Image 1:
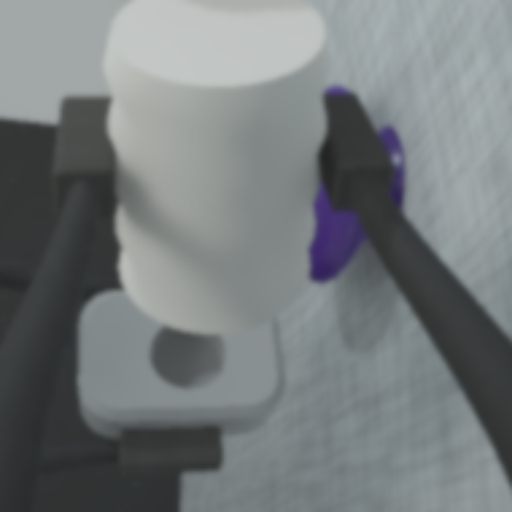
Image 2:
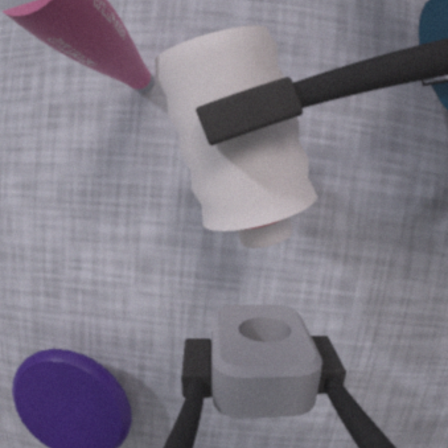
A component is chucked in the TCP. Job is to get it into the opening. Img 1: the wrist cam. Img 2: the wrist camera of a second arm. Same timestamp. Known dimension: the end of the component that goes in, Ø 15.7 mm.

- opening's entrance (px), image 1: (188, 353)
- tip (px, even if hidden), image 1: (214, 295)
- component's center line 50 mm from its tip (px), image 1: (217, 65)
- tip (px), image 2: (267, 237)
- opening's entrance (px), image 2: (265, 329)
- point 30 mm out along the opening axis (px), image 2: (269, 233)
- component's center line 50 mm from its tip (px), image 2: (217, 66)
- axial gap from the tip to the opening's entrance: 28.4 mm
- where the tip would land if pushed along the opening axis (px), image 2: (263, 325)
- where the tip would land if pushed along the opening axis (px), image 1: (200, 352)
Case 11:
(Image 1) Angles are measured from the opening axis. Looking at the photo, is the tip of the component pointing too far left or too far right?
It's pointing too far right.
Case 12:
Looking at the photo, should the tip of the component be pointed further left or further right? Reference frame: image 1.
It should be pointed further left.
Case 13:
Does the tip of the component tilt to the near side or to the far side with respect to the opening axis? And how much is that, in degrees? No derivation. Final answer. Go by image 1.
near side, 15 degrees
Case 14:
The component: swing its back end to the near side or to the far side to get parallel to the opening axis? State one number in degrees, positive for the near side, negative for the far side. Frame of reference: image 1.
15
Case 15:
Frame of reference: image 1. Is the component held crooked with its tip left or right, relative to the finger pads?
right
